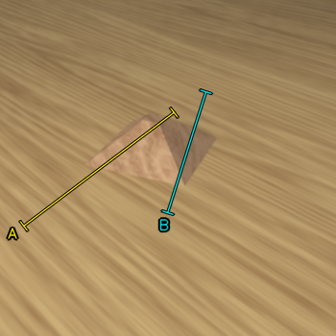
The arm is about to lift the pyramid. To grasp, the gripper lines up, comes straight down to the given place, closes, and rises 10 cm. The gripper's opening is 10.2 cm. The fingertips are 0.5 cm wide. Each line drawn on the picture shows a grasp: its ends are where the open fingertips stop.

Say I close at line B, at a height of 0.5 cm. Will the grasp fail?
Yes.
